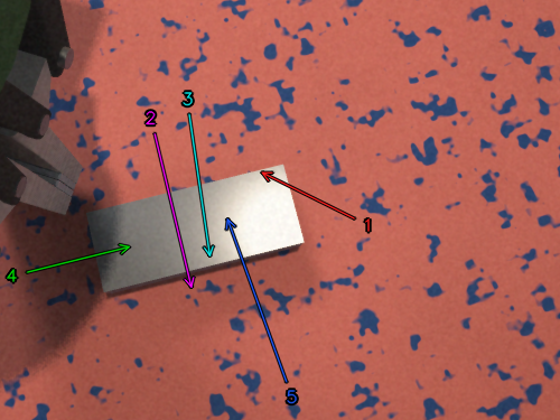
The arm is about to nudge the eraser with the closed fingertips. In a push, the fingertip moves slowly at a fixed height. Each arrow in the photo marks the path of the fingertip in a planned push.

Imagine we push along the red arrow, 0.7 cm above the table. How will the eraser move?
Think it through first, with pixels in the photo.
The push goes from (354, 218) to (262, 172).
In the photo, it goes mostly left.
The center of mass is at (196, 230).
The push's line passes above the center of mass.
Pushing left, above the center of mass, turns it counterclockwise.
Answer: It slides, and turns counterclockwise by about 25° (seen from above).
